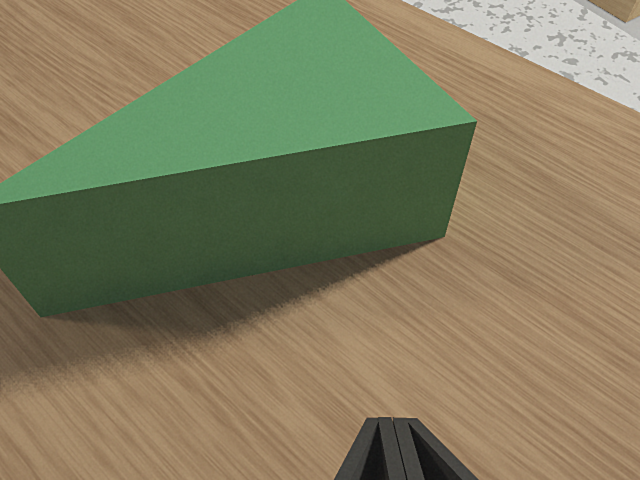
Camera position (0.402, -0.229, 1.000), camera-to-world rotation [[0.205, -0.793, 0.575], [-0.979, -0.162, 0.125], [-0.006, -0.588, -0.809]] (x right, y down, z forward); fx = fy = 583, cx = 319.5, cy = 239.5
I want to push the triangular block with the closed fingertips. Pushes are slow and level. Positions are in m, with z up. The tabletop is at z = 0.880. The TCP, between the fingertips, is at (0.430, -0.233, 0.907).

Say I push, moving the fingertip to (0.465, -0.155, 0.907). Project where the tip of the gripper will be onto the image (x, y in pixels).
(37, 207)

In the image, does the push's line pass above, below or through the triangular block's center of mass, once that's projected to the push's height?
Below it

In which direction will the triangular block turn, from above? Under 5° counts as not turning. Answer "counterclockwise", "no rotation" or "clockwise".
clockwise
